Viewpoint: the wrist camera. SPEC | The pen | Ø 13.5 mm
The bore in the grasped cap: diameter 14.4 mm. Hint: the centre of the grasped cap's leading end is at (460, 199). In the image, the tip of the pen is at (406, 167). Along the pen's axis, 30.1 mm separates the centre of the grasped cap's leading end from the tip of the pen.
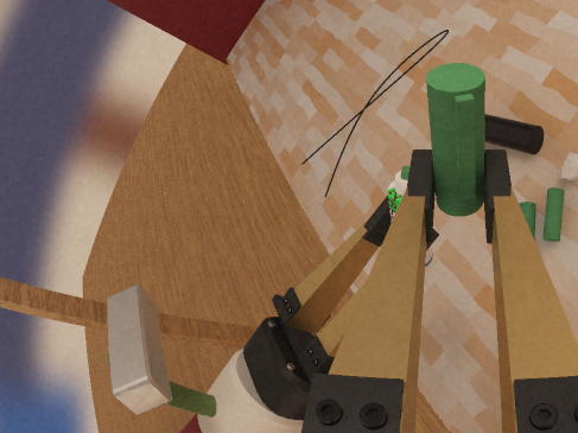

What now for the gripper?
Tilt the grasped cap's tail end 2° right and 7° farther from the camera, pivoting on its leading end. Shift the grasped cap 2.11 cm left and 6.49 cm farther from the camera. Then slide it straight on.

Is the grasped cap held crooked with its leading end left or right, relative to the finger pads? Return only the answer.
right
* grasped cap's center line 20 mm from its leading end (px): (458, 154)
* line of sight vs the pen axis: 56°
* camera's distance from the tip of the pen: 22.3 cm
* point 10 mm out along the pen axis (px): (405, 150)
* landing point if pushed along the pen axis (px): (459, 260)
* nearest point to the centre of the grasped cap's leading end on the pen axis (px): (402, 114)
